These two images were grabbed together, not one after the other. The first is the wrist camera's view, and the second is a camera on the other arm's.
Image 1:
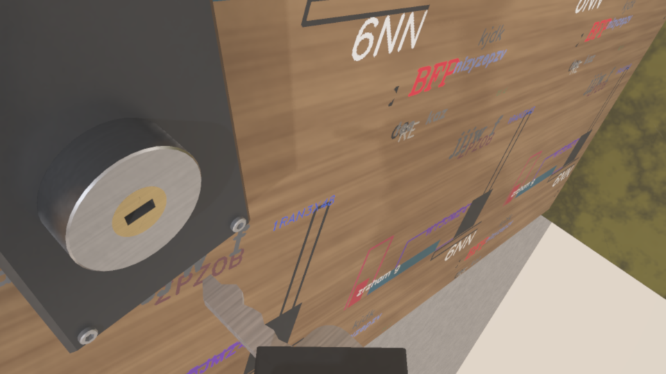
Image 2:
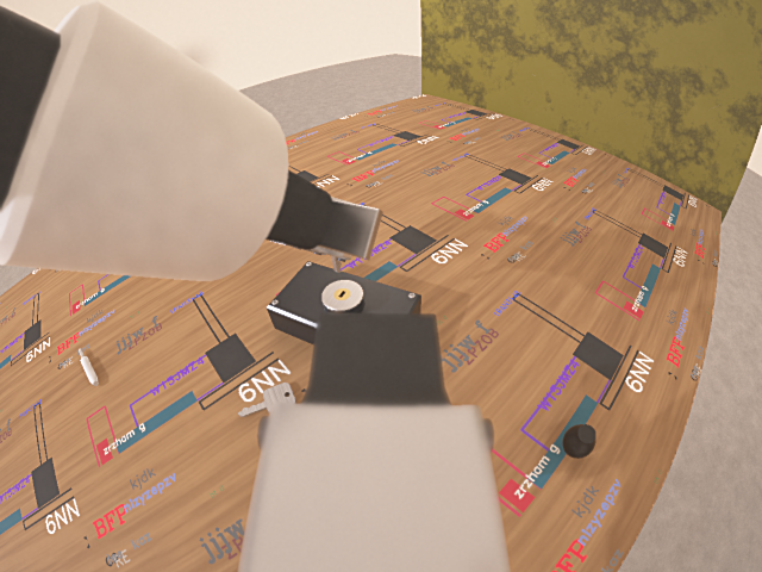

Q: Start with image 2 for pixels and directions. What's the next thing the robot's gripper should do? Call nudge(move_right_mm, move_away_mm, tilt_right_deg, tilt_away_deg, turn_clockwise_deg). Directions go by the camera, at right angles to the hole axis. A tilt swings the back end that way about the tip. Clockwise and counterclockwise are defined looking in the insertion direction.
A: nudge(-0.1, 0.0, 0, 0, 0)
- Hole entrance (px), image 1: [140, 211]
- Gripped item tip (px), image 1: [207, 280]
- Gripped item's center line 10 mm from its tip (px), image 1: [243, 317]
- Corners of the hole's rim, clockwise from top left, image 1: [123, 217], [152, 198], [155, 206], [127, 225]
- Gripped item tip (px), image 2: [338, 271]
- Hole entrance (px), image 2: [342, 294]
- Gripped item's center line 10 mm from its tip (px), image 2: [336, 259]
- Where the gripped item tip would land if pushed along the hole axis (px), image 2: [342, 294]
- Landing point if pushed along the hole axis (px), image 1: [140, 212]
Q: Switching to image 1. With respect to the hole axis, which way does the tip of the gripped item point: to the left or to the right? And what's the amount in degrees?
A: 0.0°
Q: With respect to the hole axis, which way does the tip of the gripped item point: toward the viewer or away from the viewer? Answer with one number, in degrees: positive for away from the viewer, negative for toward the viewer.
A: 0.0
